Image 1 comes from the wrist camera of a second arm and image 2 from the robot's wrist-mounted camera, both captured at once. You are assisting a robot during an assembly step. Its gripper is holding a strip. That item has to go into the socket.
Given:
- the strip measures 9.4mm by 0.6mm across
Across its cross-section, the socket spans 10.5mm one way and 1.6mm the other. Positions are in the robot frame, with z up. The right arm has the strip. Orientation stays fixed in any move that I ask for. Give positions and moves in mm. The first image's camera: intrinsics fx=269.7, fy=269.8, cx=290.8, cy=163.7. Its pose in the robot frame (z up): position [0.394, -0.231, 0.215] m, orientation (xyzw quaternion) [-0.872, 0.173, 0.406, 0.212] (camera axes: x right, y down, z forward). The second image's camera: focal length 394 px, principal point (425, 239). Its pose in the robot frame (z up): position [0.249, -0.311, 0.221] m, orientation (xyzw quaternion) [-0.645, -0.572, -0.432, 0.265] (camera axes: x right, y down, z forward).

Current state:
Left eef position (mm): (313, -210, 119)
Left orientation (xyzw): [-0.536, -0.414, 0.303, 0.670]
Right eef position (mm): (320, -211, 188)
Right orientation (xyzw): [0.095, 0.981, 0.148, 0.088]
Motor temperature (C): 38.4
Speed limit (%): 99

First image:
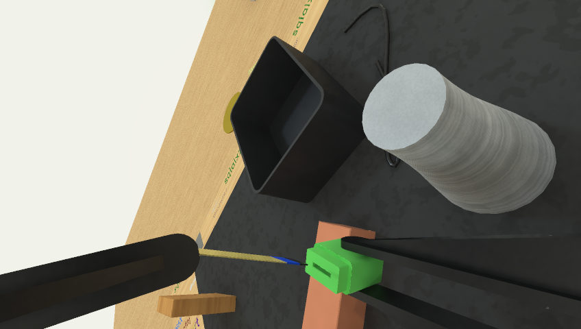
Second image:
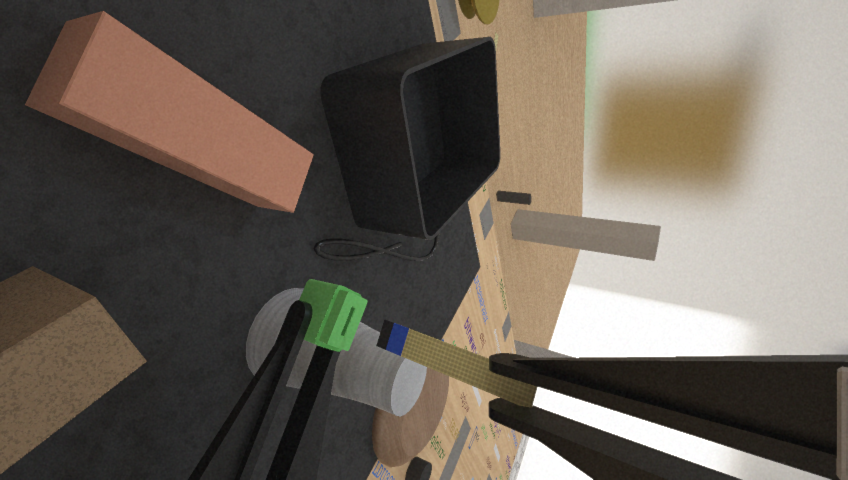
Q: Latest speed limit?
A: 99%

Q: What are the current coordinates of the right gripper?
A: (320, -211, 188)

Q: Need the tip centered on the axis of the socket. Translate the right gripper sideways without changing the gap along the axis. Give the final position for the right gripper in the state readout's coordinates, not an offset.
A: (317, -215, 187)
